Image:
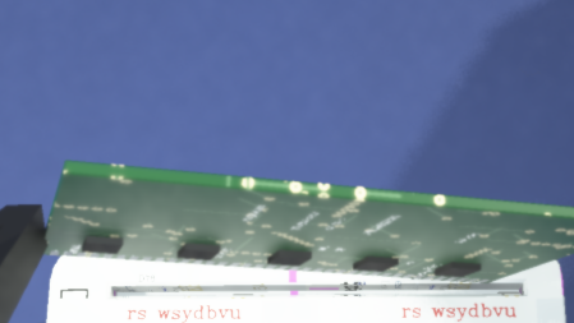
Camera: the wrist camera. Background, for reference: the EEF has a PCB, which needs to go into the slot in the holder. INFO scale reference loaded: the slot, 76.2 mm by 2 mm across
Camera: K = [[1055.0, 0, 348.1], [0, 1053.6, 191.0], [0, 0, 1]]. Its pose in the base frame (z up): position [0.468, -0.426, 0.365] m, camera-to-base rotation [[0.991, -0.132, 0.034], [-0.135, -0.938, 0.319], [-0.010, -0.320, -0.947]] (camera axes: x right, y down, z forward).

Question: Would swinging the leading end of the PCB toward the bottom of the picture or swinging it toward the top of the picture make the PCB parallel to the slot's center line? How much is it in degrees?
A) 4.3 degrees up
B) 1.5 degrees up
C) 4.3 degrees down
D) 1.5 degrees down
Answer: C
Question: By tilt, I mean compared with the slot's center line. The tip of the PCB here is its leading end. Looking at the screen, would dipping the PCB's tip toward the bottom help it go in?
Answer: Yes
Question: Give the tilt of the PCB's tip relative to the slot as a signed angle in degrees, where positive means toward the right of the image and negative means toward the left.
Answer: -19.3°
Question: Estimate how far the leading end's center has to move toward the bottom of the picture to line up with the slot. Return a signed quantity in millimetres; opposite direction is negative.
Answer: -0.9
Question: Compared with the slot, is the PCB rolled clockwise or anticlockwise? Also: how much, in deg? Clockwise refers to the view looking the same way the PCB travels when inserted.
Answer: 0.0 degrees
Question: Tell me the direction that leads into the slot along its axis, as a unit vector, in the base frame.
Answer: [0.00, 0.00, -1.00]
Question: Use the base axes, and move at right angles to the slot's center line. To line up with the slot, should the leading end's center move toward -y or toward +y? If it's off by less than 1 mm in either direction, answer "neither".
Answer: neither
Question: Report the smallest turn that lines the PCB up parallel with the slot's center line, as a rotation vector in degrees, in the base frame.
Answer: [-7, -19, 0]
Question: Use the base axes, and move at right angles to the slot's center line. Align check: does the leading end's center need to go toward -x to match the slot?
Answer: no
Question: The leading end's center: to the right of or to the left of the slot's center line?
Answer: left
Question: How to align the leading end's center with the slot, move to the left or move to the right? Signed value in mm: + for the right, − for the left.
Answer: 5.5
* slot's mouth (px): [316, 288]
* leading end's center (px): [278, 265]
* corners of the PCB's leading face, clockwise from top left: [51, 245], [477, 274], [478, 283], [51, 255]
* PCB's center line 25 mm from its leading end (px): [323, 236]
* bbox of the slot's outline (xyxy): [115, 282, 517, 295]
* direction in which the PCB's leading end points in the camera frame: [-0.32, 0.23, 0.92]
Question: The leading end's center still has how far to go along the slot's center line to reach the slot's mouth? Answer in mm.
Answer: Can't tell exactly when looking along the axis: about 15 to 35 mm. A look from the side would help.
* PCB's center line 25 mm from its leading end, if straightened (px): [265, 221]
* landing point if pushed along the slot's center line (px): [286, 293]
